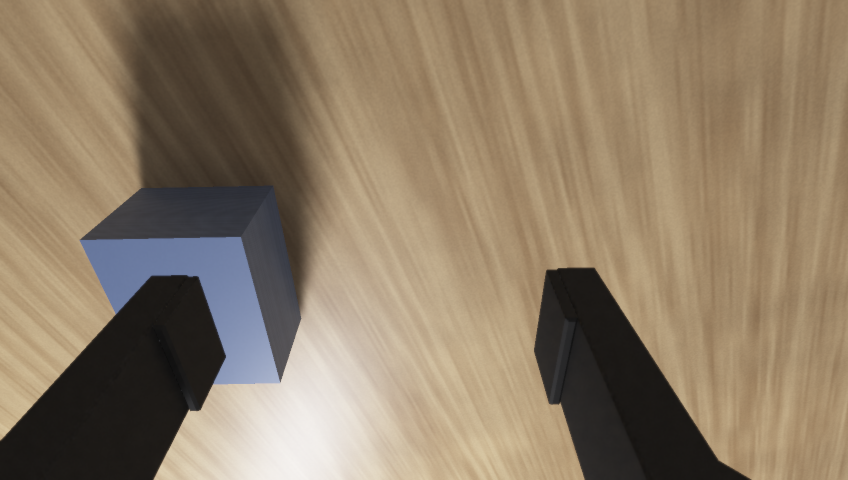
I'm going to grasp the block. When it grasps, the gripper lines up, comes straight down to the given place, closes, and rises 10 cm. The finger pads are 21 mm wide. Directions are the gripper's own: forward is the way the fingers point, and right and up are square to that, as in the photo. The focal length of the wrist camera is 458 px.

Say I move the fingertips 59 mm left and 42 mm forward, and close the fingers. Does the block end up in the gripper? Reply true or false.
true
